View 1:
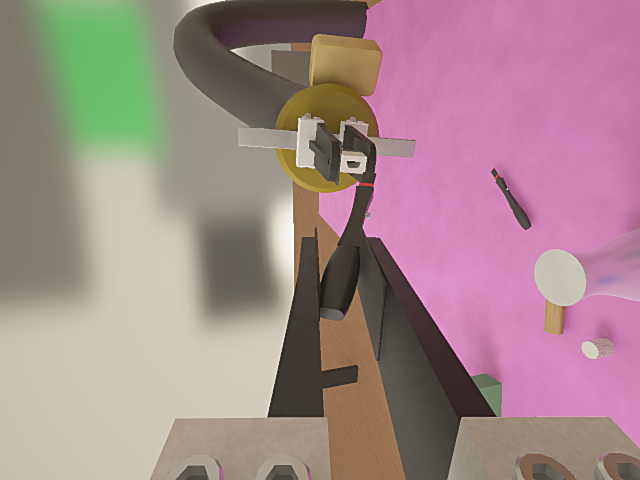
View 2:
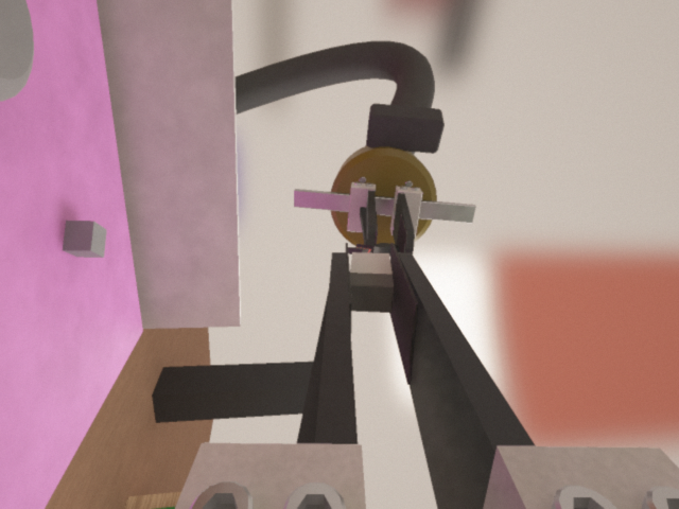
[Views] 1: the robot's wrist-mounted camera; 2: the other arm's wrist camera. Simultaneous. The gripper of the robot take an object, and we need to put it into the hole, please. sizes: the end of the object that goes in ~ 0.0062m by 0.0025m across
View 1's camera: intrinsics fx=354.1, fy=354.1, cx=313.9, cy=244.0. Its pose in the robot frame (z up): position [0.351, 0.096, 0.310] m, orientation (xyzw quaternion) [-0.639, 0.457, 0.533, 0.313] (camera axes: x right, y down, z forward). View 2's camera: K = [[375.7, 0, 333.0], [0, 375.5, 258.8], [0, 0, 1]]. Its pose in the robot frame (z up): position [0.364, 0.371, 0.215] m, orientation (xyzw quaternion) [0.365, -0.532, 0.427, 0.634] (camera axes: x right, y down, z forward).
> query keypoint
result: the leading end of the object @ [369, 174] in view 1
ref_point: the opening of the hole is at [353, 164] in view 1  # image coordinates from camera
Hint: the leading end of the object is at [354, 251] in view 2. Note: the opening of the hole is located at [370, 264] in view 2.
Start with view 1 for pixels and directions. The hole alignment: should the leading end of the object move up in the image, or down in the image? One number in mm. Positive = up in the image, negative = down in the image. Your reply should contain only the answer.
1.9
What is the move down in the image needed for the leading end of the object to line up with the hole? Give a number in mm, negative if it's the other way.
-1.9
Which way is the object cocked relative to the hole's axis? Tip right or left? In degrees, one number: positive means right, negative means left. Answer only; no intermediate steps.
15
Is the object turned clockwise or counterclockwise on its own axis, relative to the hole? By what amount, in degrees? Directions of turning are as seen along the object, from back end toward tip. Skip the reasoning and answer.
Counterclockwise, 4 deg
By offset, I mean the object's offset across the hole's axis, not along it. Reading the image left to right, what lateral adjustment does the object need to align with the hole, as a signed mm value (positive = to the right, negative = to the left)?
-5.5 mm
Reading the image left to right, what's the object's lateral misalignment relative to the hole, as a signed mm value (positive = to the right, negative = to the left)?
+5.5 mm
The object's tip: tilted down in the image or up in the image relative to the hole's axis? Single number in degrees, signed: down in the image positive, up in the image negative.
-18
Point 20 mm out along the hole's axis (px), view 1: [359, 172]
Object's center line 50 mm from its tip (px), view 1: [349, 244]
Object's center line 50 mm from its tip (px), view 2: [381, 249]
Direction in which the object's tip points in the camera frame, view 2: [-0.32, 0.04, -0.95]
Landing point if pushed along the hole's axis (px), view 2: [353, 268]
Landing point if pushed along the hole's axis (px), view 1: [364, 168]
